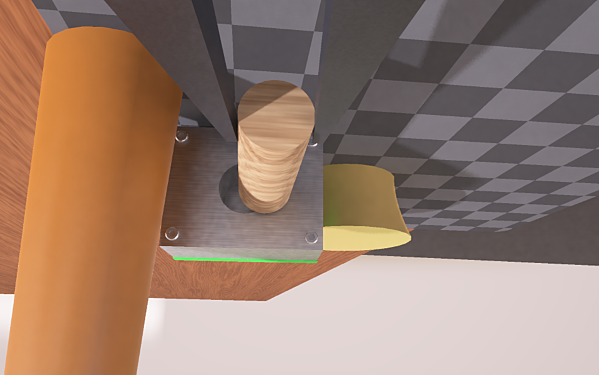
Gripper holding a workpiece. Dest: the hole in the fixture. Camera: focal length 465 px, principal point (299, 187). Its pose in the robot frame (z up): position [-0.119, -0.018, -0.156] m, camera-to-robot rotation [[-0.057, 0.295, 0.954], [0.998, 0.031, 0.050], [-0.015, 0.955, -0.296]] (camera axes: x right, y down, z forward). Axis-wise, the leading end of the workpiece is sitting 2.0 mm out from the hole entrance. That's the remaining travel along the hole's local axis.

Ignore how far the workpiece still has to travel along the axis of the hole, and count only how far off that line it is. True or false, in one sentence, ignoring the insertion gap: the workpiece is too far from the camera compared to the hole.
False, it is not too far from the camera.

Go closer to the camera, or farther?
Farther.

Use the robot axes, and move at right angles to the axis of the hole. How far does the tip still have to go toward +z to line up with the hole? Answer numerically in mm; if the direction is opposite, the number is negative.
-0.3

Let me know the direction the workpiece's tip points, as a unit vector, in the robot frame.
[1.00, -0.06, 0.01]

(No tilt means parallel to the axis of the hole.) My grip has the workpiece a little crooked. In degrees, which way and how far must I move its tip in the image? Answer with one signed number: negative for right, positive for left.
-4°

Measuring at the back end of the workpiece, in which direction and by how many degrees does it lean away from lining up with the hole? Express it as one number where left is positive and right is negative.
-4°

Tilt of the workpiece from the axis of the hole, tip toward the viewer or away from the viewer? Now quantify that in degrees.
0°

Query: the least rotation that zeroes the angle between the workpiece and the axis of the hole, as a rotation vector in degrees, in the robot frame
[0, 1, 4]

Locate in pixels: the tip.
(264, 187)

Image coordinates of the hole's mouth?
(245, 187)

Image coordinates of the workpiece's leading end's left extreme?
(238, 190)

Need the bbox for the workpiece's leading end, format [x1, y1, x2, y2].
[238, 163, 290, 213]

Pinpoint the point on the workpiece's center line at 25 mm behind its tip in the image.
(267, 169)

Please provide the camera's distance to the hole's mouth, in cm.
21.8 cm

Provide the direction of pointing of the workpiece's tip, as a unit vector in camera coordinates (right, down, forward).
[-0.12, 0.30, 0.95]

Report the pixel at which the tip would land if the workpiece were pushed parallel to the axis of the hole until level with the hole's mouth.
(264, 189)

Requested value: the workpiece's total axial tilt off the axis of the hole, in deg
4
